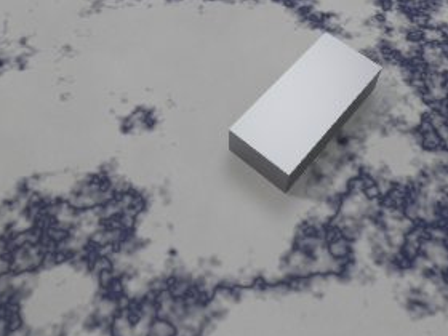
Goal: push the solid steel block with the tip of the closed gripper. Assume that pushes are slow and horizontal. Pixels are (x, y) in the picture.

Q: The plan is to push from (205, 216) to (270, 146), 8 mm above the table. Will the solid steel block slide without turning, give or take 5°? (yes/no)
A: yes
